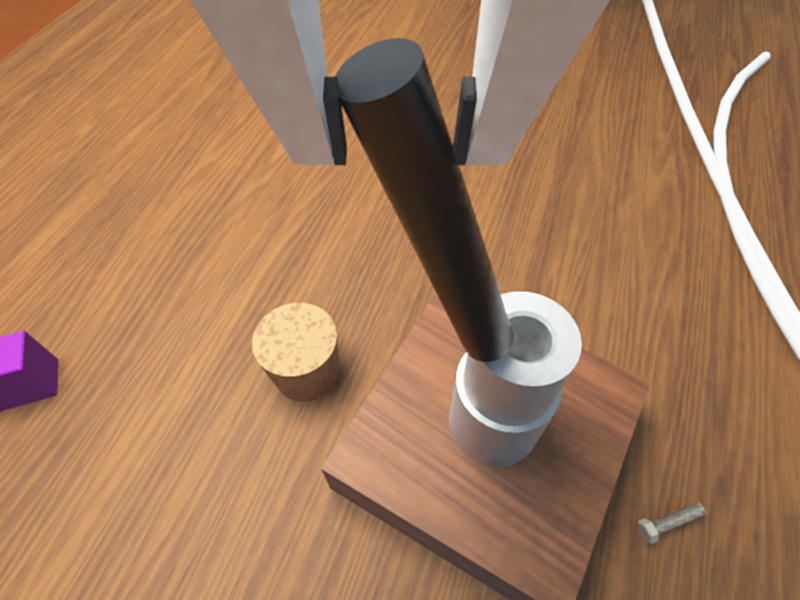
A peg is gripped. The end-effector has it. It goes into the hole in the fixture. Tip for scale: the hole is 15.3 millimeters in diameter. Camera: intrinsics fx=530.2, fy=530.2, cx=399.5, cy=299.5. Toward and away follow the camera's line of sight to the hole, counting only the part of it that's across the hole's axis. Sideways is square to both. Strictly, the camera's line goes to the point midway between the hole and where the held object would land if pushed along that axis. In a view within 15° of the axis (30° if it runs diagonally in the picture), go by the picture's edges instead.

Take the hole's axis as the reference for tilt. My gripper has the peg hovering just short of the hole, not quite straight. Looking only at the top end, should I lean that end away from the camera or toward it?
Away from the camera.

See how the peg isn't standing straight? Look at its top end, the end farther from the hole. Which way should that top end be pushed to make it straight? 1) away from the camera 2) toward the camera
1

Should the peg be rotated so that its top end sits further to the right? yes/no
yes

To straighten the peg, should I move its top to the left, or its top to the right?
Top to the right

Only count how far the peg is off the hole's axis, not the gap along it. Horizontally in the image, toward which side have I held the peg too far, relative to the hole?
The left.

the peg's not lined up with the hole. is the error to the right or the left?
to the left

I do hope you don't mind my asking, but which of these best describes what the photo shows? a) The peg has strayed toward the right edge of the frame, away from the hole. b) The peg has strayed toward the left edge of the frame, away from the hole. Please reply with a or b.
b

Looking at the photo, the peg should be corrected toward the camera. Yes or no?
No
